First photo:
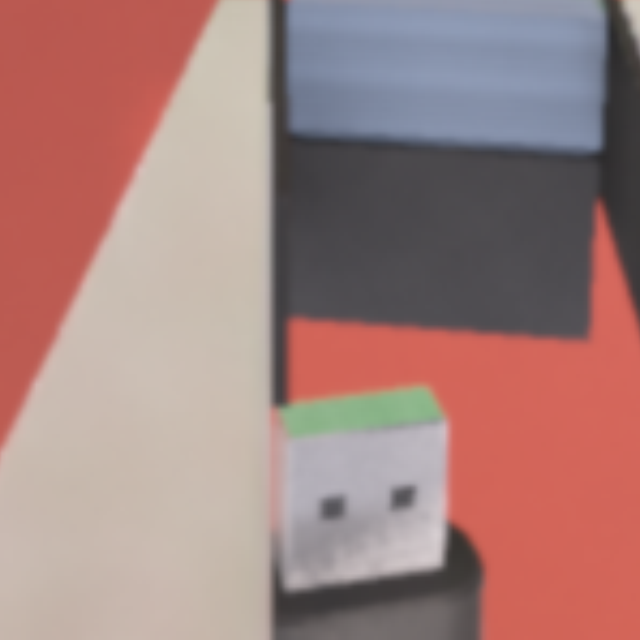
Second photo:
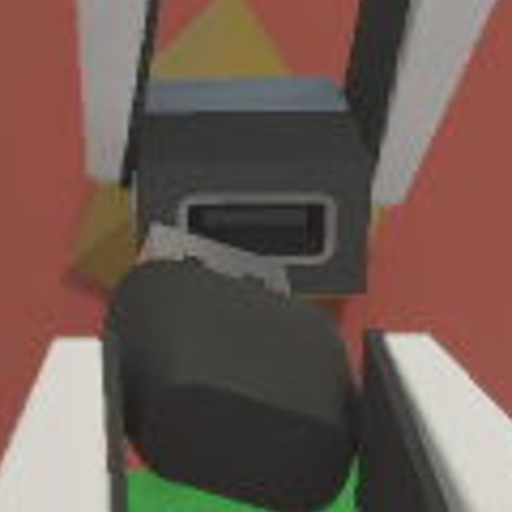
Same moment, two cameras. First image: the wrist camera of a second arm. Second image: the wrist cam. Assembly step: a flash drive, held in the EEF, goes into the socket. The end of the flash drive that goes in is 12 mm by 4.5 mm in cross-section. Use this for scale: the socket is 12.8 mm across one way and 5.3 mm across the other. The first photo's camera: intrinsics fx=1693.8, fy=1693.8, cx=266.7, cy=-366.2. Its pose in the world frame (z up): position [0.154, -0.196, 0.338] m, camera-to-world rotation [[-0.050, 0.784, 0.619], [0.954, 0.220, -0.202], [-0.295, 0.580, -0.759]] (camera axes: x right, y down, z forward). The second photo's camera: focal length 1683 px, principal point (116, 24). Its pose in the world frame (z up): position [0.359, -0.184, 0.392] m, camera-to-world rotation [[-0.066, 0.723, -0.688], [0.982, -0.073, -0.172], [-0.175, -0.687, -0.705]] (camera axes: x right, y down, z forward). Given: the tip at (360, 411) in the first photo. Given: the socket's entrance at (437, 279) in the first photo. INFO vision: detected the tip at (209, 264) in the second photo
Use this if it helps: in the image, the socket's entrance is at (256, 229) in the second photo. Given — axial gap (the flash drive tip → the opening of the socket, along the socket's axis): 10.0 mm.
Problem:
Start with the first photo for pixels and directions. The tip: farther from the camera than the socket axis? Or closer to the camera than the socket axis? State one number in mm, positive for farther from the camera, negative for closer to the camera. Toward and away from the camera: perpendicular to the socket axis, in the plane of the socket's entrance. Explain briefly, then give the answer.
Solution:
The first photo: tip at (360, 411), socket at (437, 279)
The second photo: tip at (209, 264), socket at (256, 229)
Let g be the gap along the axis, d the offset away from the first photo's camera, and s the offset to the right in the first photo
s ≈ -5.2 mm
In the first photo it looks 9.4 mm out along the axis: 0.87 g - 0.49 d - 0.01 s = 9.4
In the second photo it looks 1.9 mm out along the axis: 0.43 g + 0.87 d + 0.26 s = 1.9
Solving: g = 10.1 mm, d = -1.2 mm
Answer: -1.2
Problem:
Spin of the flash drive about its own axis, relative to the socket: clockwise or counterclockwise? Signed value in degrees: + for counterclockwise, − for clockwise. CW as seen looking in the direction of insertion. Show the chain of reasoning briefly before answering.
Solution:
Across its tip, its midline runs from (280, 422) to (439, 401)
Matched to the socket, that would run from (278, 404) to (443, 418)
So it's rolled about 20° clockwise
Answer: -20
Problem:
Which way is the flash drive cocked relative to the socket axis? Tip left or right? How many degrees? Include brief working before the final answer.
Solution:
Tip at (360, 411)
10 mm back along its center line: (357, 536)
If it were straight, that would be at (357, 536)
The difference has a component of 0.0 px right
At about 13.63 px/mm, that's 0.0 / 13.63 = 0.0 mm
Its tail end leans asin(0.0 / 10) = 0° that way
Answer: 0 deg
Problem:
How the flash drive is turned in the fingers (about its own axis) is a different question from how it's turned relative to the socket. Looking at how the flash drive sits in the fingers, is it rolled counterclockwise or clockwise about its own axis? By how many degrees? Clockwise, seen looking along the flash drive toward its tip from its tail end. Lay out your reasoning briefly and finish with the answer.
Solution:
Across its tip, its midline runs from (280, 422) to (439, 401)
Square in the fingers, that would run from (278, 404) to (443, 418)
So it's rolled about 20° clockwise
Answer: Clockwise, 20 deg
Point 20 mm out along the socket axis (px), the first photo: (429, 530)
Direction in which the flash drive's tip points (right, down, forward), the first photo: [0.01, -0.99, -0.15]
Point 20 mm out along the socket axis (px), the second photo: (284, 332)
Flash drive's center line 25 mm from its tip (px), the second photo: (238, 416)
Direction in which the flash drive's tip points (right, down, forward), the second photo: [-0.03, -0.30, 0.95]
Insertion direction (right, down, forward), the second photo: [-0.03, -0.30, 0.95]
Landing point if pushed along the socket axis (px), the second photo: (200, 216)
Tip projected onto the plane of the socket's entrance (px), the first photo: (363, 283)
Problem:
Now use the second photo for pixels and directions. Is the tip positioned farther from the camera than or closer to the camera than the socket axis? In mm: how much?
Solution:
Closer, 2.5 mm
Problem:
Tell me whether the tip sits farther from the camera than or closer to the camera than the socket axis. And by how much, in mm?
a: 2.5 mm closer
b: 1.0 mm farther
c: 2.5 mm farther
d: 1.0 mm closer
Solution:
a
